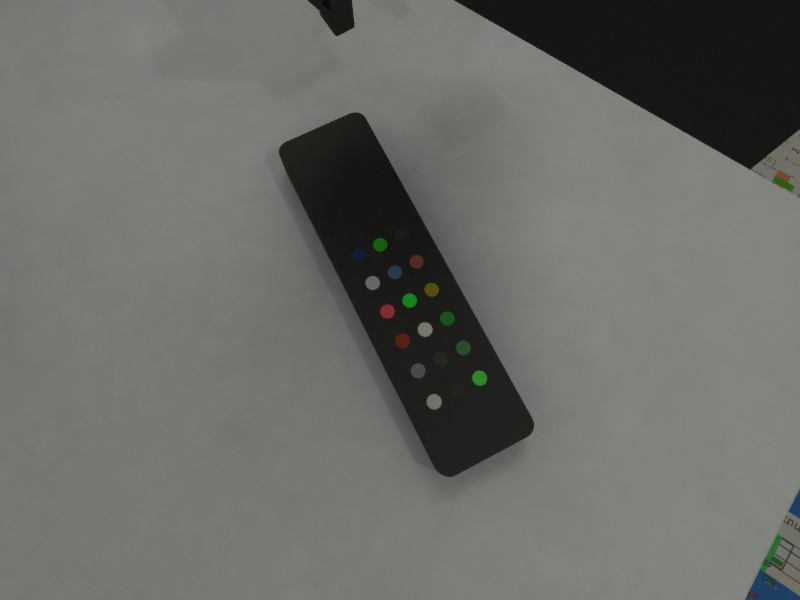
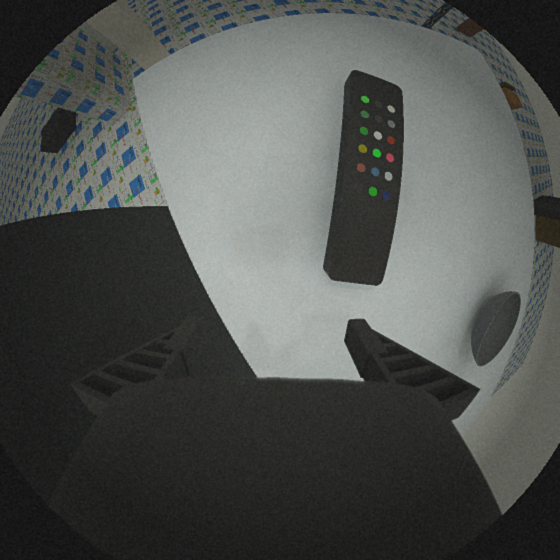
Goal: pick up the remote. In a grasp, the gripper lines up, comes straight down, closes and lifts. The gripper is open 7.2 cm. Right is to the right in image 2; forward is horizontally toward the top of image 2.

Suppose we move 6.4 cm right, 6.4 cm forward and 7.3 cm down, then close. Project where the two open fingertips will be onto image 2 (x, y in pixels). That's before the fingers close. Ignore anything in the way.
[313, 203] and [393, 212]

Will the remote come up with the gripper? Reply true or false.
true

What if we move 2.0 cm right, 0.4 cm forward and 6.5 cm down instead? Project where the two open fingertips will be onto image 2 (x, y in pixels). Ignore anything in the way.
[255, 279] and [344, 281]

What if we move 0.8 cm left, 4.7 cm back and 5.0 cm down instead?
[224, 343] and [310, 345]

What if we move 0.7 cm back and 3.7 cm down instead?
[224, 308] and [328, 310]
